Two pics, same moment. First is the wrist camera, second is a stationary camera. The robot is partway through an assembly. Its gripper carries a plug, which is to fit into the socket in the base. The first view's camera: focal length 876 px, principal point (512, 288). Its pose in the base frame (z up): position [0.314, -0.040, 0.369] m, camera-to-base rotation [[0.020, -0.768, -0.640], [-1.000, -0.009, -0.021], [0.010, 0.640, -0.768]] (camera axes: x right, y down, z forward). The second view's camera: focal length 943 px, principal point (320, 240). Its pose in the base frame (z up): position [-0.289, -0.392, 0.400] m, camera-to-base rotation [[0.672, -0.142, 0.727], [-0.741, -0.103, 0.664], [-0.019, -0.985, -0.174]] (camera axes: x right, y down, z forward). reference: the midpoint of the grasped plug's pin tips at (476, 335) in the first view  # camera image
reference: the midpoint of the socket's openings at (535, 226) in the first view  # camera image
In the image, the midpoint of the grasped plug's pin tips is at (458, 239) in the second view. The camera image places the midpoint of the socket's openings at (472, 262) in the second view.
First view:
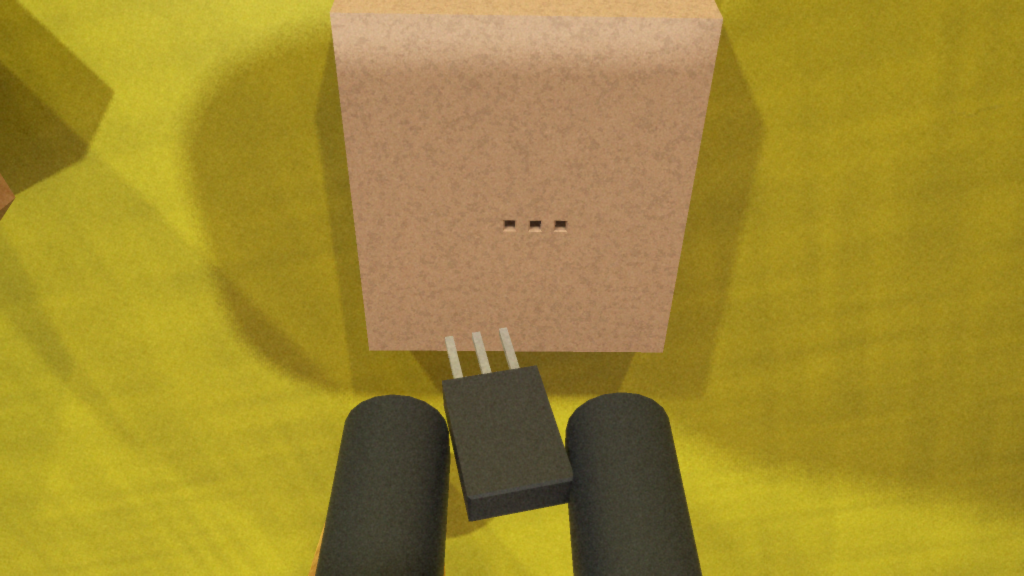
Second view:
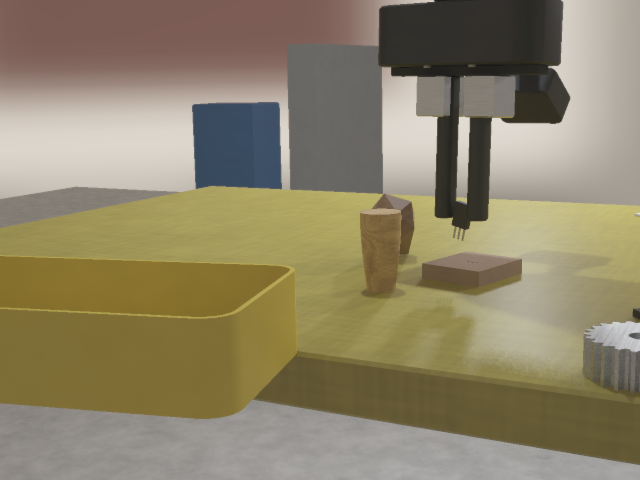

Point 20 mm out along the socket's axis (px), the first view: (540, 323)
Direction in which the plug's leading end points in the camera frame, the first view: [-0.22, -0.64, 0.73]
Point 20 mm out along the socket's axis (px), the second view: (472, 233)
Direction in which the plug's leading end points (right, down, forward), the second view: [-0.12, 0.94, 0.32]
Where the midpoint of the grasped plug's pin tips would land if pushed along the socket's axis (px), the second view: (457, 262)
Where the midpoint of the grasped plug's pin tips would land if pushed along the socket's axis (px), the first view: (478, 259)
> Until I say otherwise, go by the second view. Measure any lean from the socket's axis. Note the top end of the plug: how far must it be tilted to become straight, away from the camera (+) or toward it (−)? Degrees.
8°
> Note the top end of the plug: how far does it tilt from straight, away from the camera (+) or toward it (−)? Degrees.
-8°
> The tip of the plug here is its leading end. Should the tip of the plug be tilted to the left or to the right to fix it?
The tip should be tilted to the right.
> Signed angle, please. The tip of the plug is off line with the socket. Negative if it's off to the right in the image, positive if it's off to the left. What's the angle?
9°
